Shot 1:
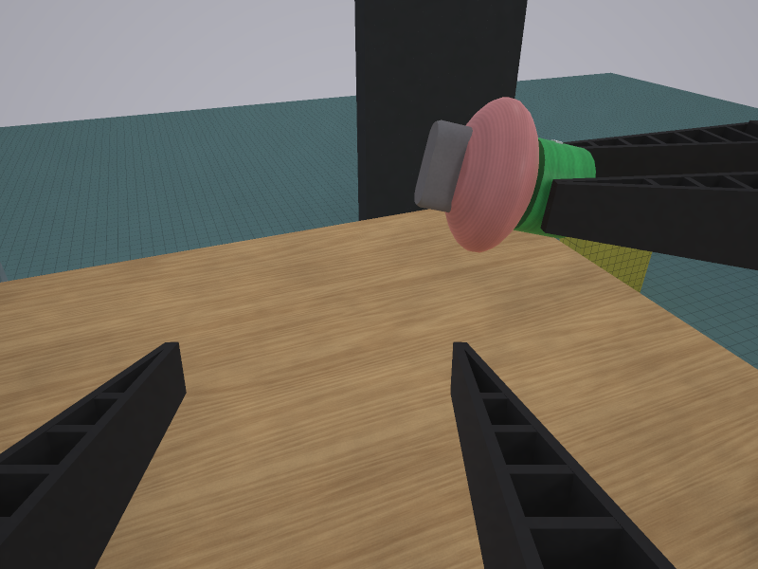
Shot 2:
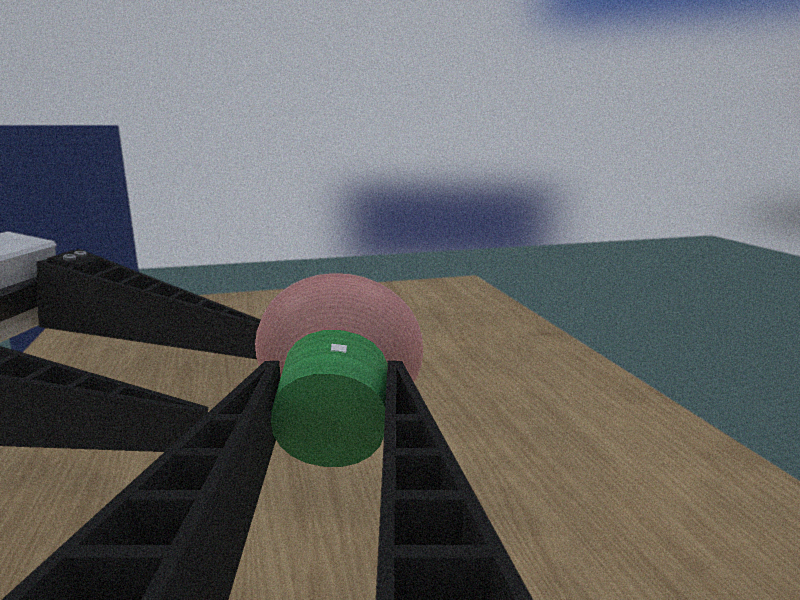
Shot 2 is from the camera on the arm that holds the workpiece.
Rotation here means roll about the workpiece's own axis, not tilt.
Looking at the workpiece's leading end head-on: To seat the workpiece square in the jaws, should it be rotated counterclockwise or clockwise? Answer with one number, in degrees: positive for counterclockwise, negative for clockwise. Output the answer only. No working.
-9
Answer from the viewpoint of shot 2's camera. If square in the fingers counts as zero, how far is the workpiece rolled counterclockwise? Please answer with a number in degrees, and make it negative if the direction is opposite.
-9
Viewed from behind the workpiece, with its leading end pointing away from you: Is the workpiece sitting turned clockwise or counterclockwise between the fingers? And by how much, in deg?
clockwise, 9 deg
